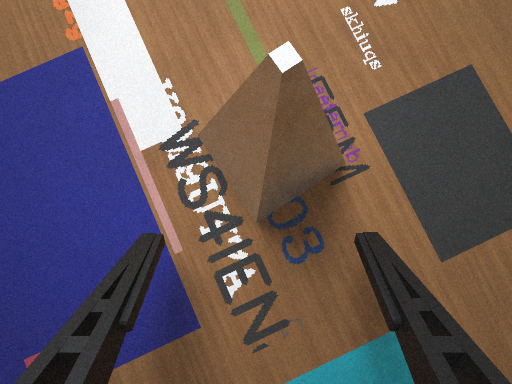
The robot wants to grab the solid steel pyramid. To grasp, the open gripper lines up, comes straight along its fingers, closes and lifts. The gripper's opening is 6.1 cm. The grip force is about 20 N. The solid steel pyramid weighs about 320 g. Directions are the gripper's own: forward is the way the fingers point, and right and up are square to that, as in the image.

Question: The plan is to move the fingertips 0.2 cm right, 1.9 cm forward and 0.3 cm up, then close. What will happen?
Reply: It slips out as the fingers close.

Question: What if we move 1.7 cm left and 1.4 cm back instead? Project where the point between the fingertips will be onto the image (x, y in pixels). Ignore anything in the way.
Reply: [198, 271]
